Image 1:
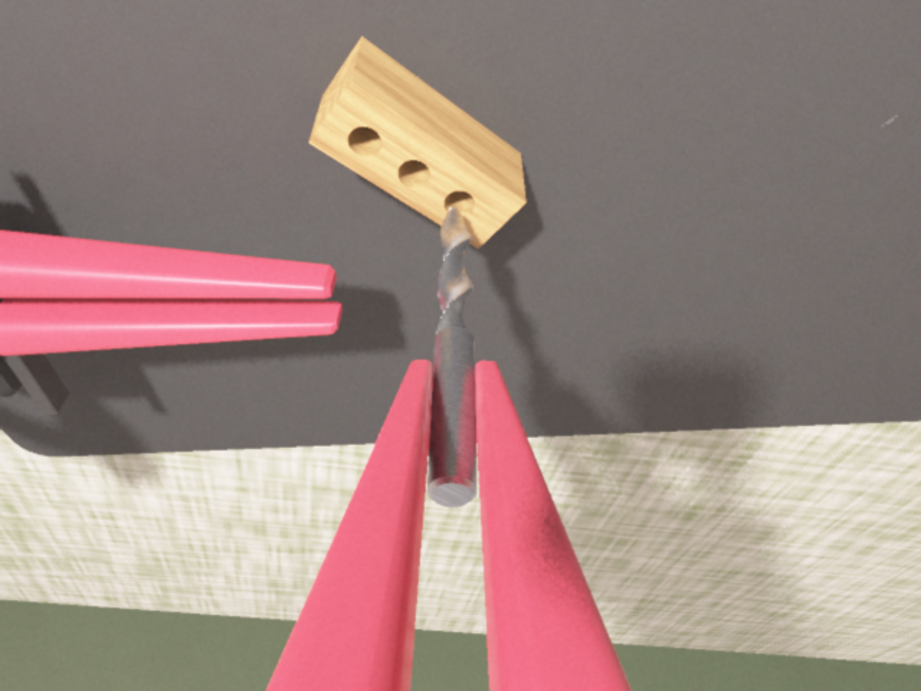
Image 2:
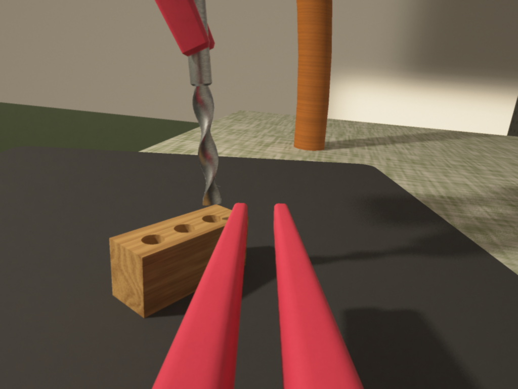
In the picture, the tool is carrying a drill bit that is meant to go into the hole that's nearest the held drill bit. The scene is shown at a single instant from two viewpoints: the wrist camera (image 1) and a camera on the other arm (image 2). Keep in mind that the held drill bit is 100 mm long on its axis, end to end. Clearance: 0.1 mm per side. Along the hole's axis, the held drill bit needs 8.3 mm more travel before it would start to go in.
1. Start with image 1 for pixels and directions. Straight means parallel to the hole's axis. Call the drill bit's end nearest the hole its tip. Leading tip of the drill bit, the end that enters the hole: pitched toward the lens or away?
Away
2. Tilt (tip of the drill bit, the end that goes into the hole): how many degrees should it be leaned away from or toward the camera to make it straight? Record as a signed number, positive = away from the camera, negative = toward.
-7°
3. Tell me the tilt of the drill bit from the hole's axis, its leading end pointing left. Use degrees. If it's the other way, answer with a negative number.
0
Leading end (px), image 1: [456, 220]
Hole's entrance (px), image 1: [459, 203]
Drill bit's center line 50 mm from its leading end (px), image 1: [454, 325]
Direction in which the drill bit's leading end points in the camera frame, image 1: [0.01, -0.66, 0.75]
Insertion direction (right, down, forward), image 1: [0.01, -0.74, 0.67]
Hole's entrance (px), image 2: [211, 218]
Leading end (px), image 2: [212, 203]
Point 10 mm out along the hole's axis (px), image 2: [212, 199]
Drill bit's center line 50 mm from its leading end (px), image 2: [202, 97]
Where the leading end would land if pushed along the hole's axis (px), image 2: [211, 219]
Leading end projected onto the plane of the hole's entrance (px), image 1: [456, 203]
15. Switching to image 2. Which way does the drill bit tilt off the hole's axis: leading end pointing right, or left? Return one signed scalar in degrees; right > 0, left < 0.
7
